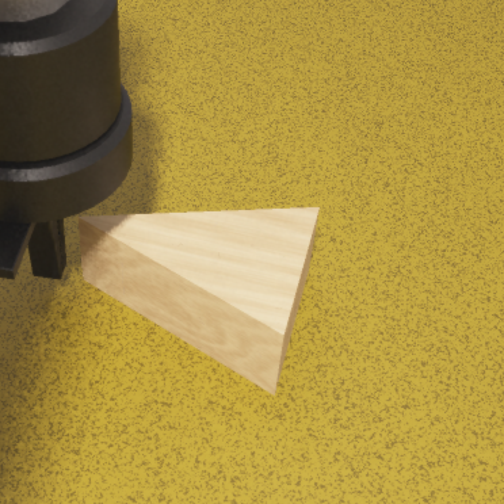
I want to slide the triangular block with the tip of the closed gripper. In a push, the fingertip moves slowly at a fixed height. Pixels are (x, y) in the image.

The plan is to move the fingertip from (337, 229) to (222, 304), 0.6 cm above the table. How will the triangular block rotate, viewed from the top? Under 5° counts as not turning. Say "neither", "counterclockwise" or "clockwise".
clockwise
